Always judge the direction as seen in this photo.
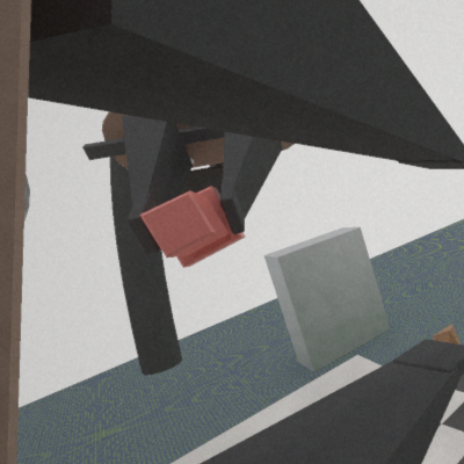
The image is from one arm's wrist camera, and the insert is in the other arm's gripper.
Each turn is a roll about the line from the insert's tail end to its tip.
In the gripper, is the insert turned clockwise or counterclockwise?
counterclockwise
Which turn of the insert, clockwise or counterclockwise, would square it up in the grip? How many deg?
16° clockwise
